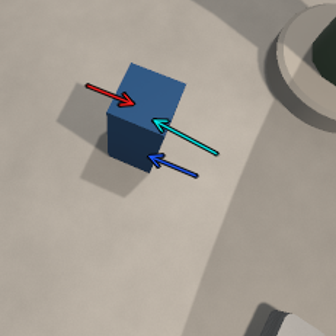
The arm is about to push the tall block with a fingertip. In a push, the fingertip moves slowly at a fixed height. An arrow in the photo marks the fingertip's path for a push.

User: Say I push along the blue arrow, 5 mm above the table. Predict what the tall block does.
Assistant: It slides, and turns clockwise by about 25° (seen from above).
